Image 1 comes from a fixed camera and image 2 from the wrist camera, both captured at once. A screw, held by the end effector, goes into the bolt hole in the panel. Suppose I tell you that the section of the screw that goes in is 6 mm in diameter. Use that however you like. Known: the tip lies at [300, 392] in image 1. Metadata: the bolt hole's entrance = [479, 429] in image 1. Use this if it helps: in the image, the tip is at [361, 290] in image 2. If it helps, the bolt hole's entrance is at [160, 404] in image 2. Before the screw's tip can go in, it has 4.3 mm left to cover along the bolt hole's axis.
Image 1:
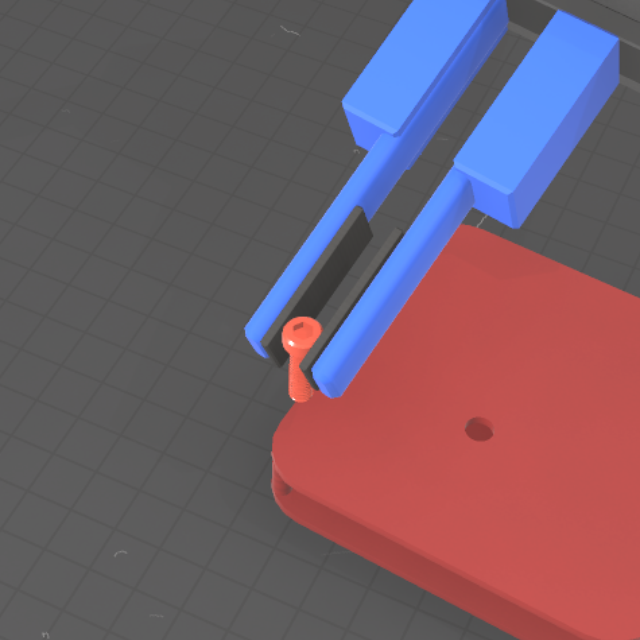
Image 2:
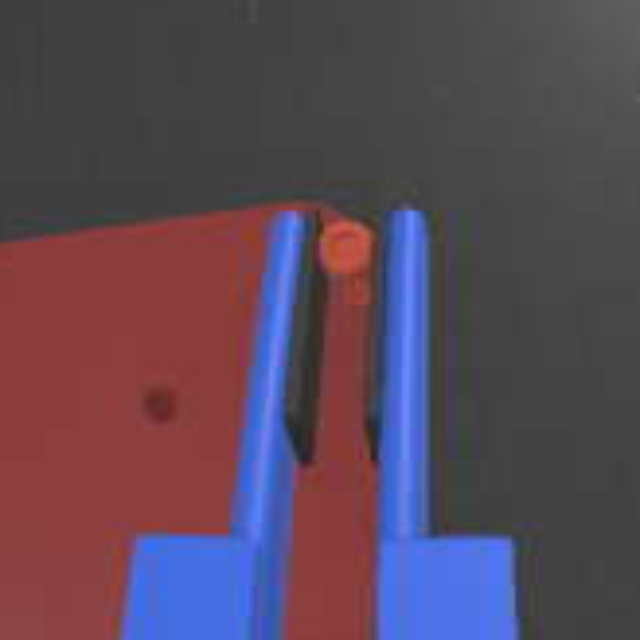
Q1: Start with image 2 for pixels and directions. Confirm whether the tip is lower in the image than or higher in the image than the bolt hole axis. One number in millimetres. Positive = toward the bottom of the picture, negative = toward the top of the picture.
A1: -21.1
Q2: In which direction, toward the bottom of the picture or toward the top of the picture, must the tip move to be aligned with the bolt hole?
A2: Down
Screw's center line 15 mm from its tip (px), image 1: [302, 354]
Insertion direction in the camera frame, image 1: [0.00, 0.56, 0.83]
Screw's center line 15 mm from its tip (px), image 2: [351, 264]
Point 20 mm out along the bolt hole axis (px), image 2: [121, 384]
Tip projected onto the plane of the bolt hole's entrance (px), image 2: [364, 296]
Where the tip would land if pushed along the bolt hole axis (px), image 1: [300, 403]
